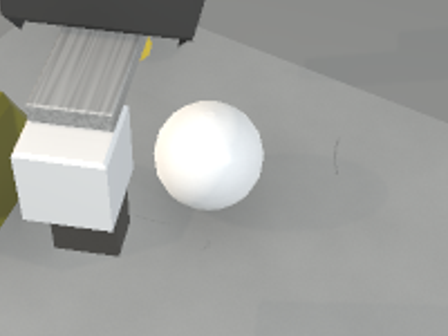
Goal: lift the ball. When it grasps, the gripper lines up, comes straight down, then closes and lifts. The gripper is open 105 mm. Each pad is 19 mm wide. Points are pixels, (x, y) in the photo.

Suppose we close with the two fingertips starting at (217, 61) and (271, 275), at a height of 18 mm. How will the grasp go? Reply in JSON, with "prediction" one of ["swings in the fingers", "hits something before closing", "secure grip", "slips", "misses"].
{"prediction": "secure grip"}
